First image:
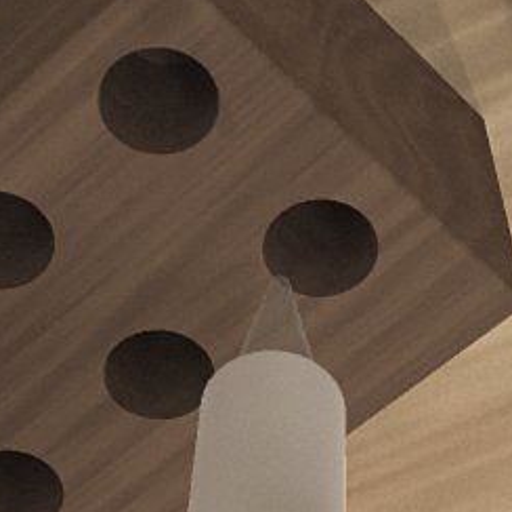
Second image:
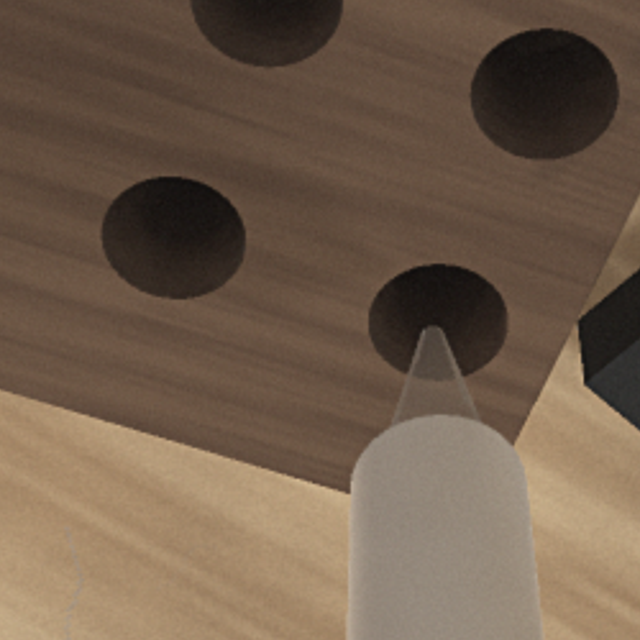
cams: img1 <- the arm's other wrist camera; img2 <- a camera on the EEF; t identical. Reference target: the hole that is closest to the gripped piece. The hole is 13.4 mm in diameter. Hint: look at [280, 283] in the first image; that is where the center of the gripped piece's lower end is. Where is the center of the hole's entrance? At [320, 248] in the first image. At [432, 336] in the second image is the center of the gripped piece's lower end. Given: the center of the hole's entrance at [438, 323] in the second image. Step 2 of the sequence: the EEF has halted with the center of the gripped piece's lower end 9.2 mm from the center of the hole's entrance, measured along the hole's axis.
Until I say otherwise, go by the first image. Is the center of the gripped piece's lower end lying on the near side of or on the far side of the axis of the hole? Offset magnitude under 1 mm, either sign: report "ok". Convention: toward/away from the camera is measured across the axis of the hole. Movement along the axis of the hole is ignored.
near side
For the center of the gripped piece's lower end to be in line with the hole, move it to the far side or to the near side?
far side
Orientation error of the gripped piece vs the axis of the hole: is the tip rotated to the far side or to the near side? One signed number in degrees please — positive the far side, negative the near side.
2
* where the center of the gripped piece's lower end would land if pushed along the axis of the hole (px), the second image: [432, 279]
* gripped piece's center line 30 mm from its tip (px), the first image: [270, 457]
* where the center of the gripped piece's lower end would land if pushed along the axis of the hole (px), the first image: [279, 236]
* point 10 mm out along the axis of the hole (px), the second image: [438, 386]
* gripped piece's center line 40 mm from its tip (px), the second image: [444, 632]
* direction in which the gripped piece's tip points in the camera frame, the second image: [-0.05, -0.41, 0.91]
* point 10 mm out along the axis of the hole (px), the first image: [323, 299]
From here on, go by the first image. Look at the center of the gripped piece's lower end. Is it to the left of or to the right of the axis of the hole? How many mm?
left, 4.6 mm
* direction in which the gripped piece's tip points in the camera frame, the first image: [0.03, -0.42, 0.91]
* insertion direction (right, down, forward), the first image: [-0.01, -0.46, 0.89]
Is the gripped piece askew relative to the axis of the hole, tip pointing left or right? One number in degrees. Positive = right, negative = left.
2
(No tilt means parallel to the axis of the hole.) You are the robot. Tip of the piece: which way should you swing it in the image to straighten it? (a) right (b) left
b
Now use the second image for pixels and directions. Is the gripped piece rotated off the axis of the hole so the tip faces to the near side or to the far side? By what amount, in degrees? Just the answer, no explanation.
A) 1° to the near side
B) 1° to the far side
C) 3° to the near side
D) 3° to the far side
D
